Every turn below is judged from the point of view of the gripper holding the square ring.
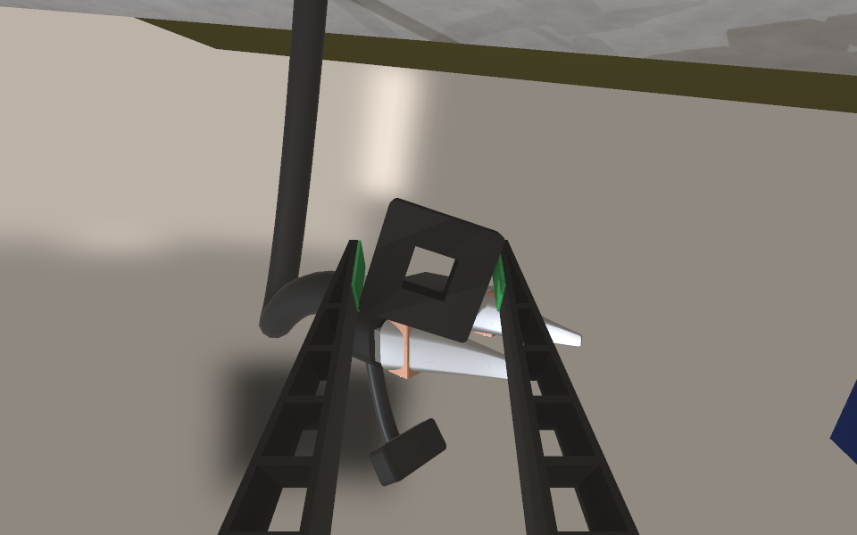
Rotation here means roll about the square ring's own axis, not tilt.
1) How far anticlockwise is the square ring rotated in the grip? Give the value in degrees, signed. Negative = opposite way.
-18
